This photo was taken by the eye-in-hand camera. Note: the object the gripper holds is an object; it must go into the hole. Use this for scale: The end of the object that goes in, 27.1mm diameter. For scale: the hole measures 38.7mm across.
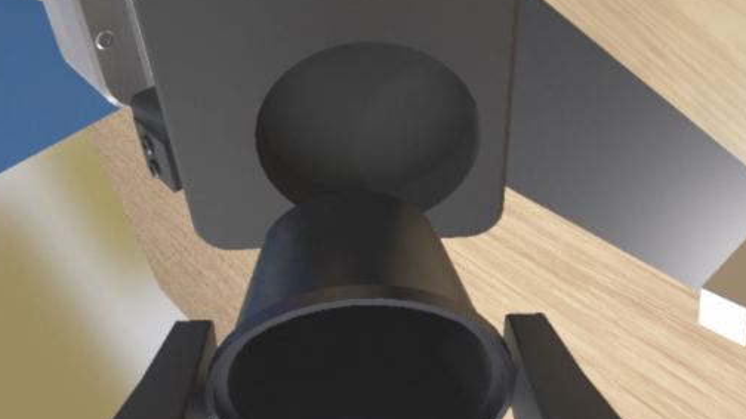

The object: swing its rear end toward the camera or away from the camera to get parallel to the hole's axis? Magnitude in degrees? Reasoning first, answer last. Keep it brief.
If it were straight, the object would be seen about 45° from end-on
It's seen about 47° from end-on
Its rear end leans 47 - 45 = 2° away from the camera, so its leading end points toward the camera
=> toward, 2°
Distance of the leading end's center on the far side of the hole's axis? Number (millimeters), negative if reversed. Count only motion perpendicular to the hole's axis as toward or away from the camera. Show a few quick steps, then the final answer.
Leading end at (350, 258), hole at (367, 142)
Gap along the axis ≈ 22.8 mm
Pushed straight in, it lands at (349, 165)
Its miss has a component of 22.5 px away from the camera
Scale that way ≈ 4.6 px/mm
Offset = 22.5 / 4.6 = 4.9 mm
=> 4.9
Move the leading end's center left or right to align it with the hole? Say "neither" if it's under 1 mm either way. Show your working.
Leading end at (350, 258), hole at (367, 142)
Gap along the axis ≈ 22.8 mm
Pushed straight in, it lands at (349, 165)
Its miss has a component of 19.3 px left
Scale that way ≈ 5.76 px/mm
Offset = 19.3 / 5.76 = 3.4 mm
=> right
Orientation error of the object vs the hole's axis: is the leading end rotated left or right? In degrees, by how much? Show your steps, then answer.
Leading end at (350, 258)
20 mm back along its center line: (359, 372)
If it were straight, that would be at (352, 370)
The difference has a component of 6.2 px right
At about 7.77 px/mm, that's 6.2 / 7.77 = 0.8 mm
Its rear end leans asin(0.8 / 20) = 2° that way, so its leading end points left
=> left, 2°
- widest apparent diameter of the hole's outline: 226 px
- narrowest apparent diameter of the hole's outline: 182 px
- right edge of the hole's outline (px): (480, 138)
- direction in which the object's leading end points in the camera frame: [-0.04, -0.62, 0.78]
